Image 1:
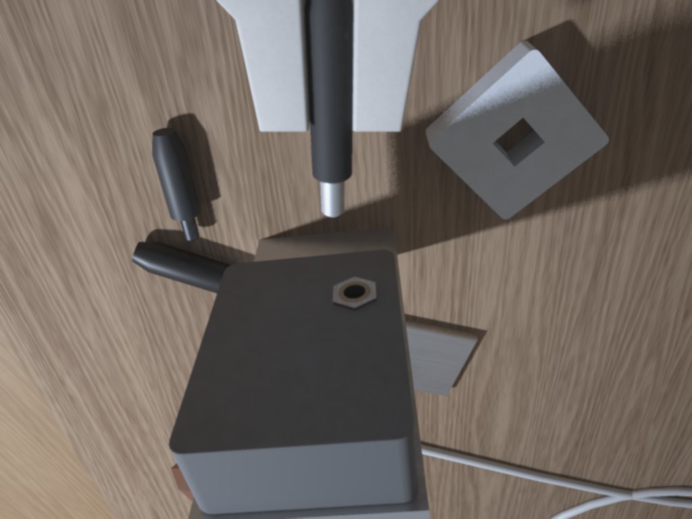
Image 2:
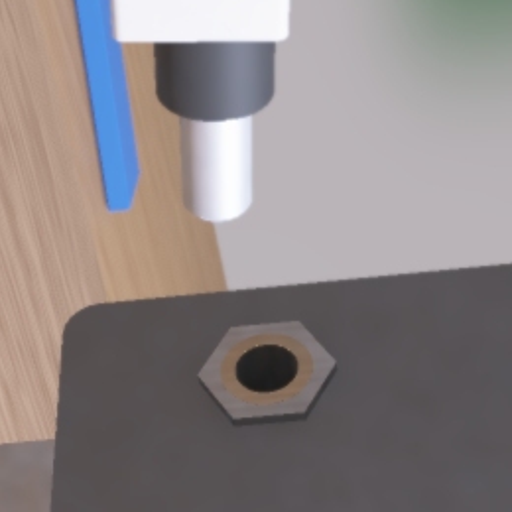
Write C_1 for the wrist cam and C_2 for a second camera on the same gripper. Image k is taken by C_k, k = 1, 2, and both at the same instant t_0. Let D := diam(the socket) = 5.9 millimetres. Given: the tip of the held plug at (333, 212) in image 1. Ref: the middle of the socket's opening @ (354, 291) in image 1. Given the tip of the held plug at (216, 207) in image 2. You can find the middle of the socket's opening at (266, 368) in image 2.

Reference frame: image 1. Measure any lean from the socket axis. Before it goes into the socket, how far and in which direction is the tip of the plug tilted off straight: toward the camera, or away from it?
7° away from the camera

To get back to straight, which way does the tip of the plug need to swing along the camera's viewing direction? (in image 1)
Toward the camera

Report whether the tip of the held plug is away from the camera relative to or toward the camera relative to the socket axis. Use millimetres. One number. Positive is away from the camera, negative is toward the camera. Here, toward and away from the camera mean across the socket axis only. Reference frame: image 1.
2

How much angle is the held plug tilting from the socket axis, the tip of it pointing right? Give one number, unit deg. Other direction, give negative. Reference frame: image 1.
-6

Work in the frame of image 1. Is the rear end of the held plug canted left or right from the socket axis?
Right

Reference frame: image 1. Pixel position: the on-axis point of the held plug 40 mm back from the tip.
(329, 39)

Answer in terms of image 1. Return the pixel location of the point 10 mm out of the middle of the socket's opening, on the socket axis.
(350, 260)

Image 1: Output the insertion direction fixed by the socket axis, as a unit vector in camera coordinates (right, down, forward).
[0.12, 0.81, 0.57]

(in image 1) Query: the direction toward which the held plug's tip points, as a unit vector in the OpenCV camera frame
[0.00, 0.75, 0.67]

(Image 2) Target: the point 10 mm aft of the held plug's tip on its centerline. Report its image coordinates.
(215, 100)

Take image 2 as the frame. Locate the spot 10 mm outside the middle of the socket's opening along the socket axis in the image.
(254, 294)

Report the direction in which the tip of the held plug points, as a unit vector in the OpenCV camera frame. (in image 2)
[0.00, 0.75, 0.67]

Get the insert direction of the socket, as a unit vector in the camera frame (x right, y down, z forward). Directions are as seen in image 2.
[0.11, 0.65, 0.75]

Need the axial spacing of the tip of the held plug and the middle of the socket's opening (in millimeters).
23 mm

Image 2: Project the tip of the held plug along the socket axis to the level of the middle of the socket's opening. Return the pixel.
(248, 391)

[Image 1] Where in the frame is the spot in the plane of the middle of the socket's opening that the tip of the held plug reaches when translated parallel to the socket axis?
(344, 288)

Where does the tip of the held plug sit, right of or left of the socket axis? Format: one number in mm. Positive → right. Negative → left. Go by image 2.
-2

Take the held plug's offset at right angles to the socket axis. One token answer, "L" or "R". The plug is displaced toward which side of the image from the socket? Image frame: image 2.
L
